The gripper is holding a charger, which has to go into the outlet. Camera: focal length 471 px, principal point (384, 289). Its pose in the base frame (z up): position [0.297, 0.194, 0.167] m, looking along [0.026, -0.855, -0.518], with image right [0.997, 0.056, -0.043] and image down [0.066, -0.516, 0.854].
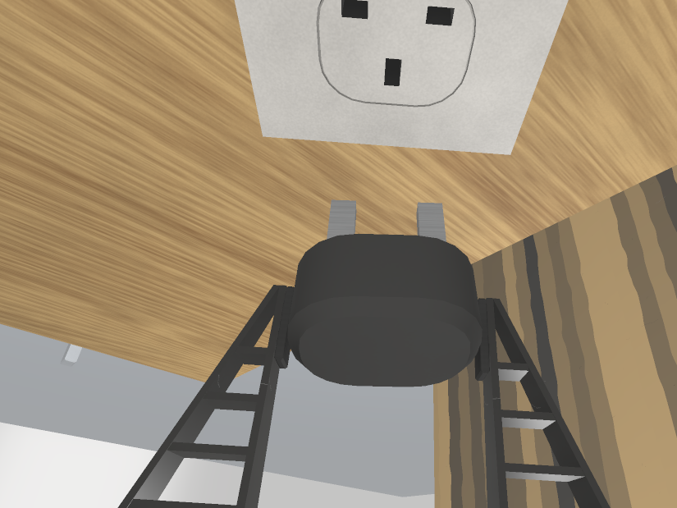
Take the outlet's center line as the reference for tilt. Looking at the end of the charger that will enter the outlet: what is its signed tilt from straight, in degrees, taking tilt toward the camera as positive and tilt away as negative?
-8°
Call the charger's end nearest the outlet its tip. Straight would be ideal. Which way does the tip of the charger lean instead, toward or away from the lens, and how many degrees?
Away from the lens, 8°
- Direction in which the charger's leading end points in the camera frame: [0.01, -0.77, 0.63]
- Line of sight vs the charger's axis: 44°
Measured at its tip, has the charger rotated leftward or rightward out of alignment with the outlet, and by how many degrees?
Leftward, 2°
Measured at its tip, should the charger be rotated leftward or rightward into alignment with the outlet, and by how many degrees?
Rightward, 2°
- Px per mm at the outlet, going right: 3.6
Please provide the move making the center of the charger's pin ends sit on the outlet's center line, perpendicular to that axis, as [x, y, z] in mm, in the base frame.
[-0.8, 26.3, 0.0]
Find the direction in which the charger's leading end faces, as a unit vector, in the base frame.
[-0.03, -0.14, -0.99]
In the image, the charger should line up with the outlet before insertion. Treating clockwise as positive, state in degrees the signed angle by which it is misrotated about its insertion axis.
-2°
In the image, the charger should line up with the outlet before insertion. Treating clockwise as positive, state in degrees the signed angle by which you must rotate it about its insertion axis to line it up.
+2°
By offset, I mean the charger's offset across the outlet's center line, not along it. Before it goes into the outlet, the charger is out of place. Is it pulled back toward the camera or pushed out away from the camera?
Pushed out
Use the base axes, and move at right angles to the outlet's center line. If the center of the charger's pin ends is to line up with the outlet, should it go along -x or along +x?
-x
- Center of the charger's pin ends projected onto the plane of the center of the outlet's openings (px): (391, 125)
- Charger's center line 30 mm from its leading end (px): (384, 322)
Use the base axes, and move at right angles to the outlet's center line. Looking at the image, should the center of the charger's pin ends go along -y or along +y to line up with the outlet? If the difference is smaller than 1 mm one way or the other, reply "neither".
+y
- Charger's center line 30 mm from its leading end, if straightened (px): (380, 331)
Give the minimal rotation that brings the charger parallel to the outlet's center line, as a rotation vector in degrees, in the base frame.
[8, -2, 0]
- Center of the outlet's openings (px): (394, 47)
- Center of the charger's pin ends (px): (385, 232)
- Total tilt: 8°
